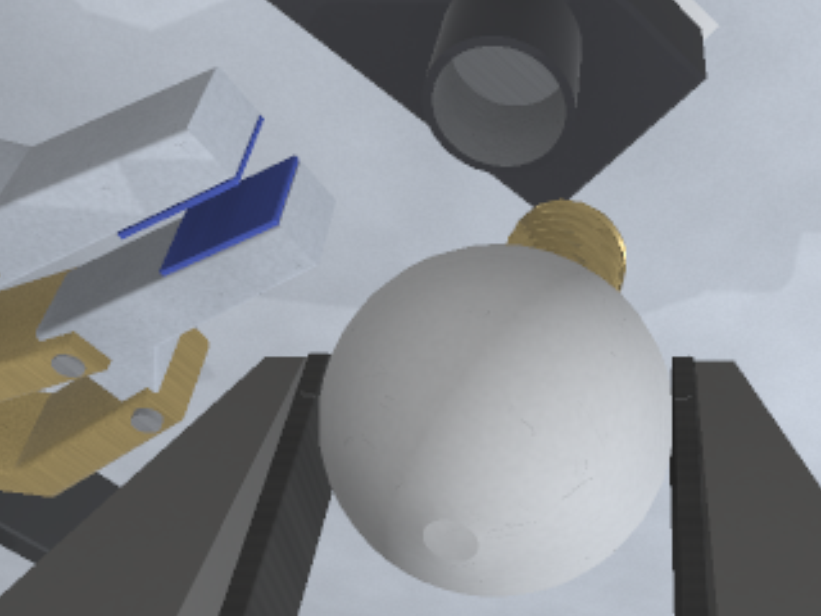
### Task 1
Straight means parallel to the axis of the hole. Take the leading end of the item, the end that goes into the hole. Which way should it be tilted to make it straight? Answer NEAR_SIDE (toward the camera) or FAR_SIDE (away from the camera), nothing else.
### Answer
NEAR_SIDE
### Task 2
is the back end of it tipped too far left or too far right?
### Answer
left
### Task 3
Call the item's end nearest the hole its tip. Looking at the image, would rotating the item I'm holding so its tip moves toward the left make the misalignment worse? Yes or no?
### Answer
No
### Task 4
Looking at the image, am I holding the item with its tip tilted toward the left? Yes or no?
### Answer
No
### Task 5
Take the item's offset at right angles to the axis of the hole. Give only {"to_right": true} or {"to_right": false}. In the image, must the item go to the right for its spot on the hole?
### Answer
{"to_right": false}
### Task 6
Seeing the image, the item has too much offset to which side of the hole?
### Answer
The right
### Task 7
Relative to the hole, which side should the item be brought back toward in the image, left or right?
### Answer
Left
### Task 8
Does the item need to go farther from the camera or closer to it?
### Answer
Closer to the camera, by 13.6 mm.
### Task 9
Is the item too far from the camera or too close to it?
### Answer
Too far from the camera, by 13.6 mm.
